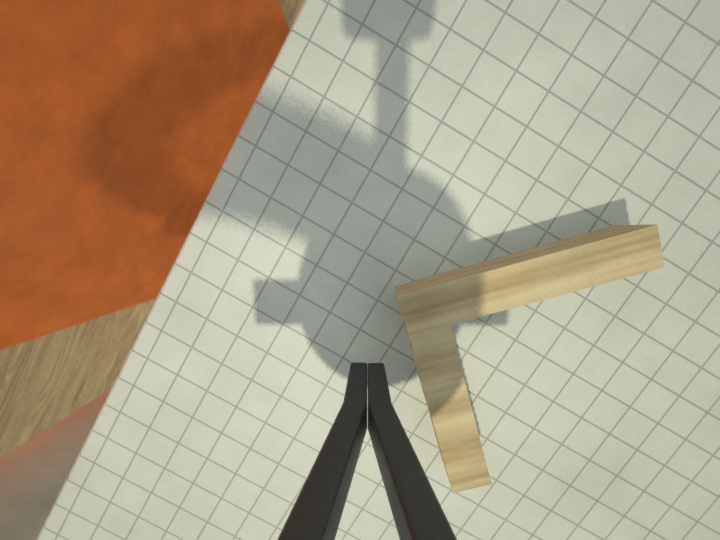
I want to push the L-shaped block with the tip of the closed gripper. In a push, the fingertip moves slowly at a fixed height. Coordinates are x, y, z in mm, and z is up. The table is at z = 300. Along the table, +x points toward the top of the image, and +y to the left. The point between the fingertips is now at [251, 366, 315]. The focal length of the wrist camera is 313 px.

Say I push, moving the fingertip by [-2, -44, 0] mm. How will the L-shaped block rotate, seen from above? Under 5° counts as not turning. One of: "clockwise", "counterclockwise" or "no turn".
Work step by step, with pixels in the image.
The push goes from [367, 376] to [456, 381].
In the image, it goes mostly right.
The center of mass is at [485, 330].
The push's line passes below the center of mass.
Pushing right, below the center of mass, turns it counterclockwise.
Answer: counterclockwise

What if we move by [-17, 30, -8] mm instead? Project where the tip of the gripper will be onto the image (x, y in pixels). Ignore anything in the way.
[310, 399]
